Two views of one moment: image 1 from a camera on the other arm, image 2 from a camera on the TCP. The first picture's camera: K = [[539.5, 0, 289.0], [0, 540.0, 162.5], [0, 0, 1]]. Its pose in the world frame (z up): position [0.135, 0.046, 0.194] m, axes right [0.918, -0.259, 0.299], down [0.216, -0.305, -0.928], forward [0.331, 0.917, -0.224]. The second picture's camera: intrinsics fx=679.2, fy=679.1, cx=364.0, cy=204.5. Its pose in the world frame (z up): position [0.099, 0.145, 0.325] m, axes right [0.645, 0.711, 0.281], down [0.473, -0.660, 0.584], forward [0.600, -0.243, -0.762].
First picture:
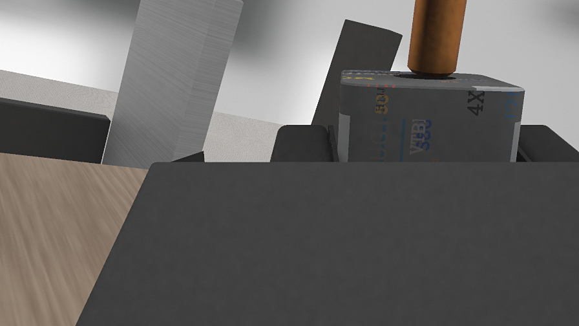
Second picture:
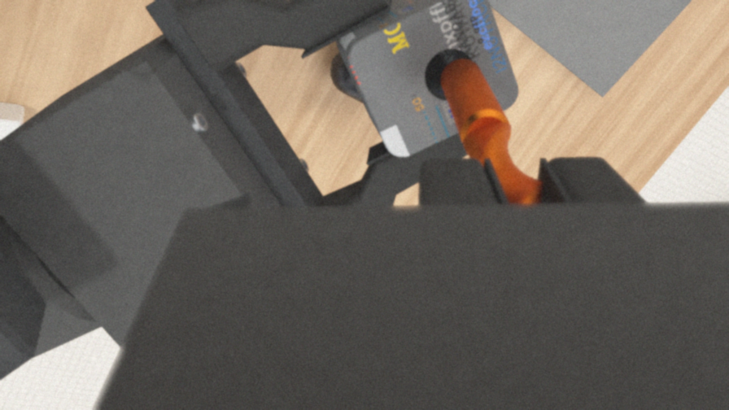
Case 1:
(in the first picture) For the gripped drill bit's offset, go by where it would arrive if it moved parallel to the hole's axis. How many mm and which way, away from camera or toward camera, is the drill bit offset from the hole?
2 mm away from the camera.
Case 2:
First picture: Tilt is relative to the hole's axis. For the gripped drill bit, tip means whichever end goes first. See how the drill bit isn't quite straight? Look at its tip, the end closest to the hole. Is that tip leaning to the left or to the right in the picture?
Left
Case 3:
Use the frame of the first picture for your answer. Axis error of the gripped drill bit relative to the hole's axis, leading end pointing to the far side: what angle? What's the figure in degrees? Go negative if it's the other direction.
9
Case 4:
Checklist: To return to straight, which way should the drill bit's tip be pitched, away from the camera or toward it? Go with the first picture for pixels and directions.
The tip should be pitched 9° toward the camera.
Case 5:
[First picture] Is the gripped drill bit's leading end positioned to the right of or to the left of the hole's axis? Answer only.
right
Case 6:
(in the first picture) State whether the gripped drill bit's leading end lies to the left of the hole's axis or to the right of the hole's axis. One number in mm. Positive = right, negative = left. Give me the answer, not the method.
1
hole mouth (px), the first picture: (424, 76)
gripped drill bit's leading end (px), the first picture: (430, 72)
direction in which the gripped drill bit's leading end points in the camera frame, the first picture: [-0.04, 0.92, 0.39]
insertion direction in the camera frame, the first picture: [-0.03, 0.97, 0.24]
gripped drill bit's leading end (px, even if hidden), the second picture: (460, 77)
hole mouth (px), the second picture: (450, 75)
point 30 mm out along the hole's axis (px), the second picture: (491, 109)
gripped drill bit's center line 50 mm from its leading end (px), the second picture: (503, 171)
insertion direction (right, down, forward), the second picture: [-0.15, -0.39, 0.91]
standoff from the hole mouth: 1 mm
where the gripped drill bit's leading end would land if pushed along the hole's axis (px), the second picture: (459, 77)
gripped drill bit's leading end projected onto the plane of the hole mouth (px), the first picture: (430, 76)
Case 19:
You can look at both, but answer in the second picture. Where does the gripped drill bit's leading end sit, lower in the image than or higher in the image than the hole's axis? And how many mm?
lower, 1 mm
